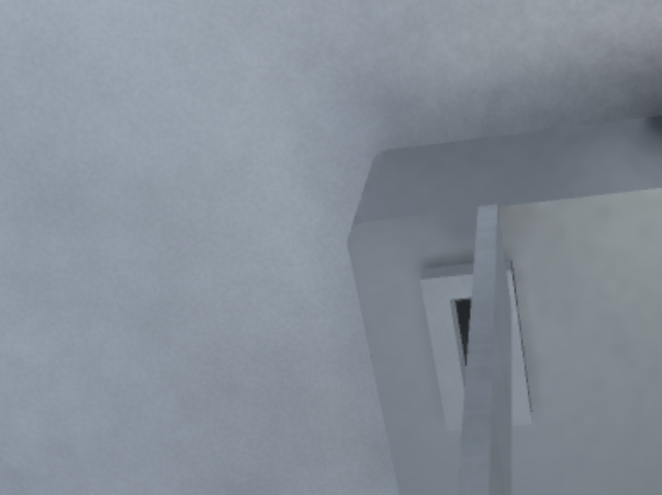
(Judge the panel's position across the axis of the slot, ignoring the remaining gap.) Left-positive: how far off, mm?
-2 mm

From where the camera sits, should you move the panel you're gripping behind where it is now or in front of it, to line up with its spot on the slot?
Behind

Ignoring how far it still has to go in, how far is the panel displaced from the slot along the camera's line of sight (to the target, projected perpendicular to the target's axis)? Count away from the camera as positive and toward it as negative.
-19 mm

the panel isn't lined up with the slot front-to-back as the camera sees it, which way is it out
forward, toward the camera
